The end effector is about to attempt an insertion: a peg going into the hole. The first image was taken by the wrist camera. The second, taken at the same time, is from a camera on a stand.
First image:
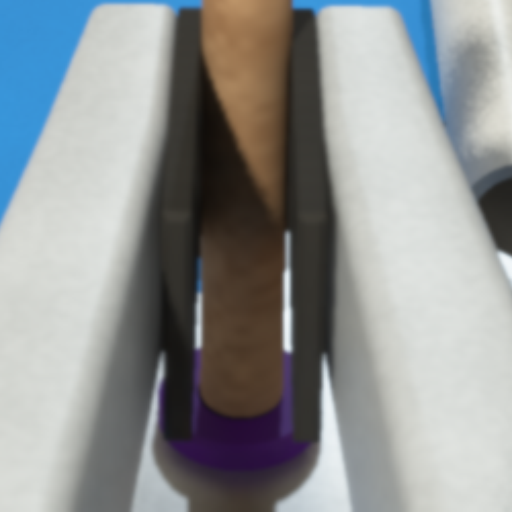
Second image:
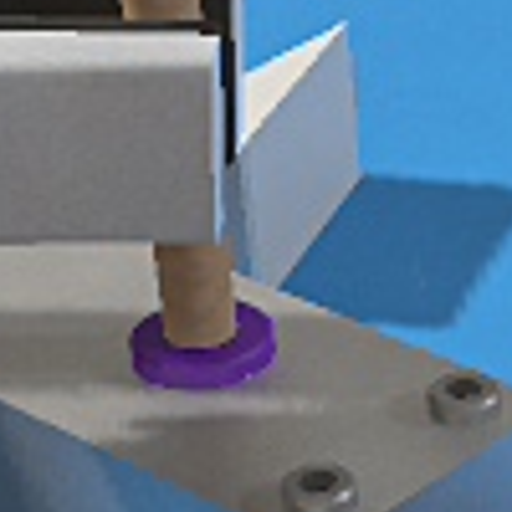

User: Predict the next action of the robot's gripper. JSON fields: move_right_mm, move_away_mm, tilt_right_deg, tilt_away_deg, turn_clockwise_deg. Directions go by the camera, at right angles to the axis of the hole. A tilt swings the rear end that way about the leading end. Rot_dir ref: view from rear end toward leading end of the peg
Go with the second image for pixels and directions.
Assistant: {"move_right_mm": 0.0, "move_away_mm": 0.1, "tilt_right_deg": 0, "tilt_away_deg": 0, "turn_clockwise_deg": 0}
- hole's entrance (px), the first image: (240, 390)
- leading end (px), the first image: (241, 388)
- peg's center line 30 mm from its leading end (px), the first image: (246, 68)
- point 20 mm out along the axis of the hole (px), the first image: (242, 182)
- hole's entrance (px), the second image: (201, 331)
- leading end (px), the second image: (200, 330)
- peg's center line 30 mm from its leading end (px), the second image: (164, 30)
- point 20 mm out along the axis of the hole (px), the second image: (177, 134)
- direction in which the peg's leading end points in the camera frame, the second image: [0.10, 0.89, 0.44]
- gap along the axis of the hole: 0.2 mm
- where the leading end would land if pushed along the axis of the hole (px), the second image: (200, 332)
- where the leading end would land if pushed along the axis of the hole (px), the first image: (241, 390)

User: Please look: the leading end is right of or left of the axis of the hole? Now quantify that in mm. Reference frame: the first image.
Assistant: right, 0.1 mm
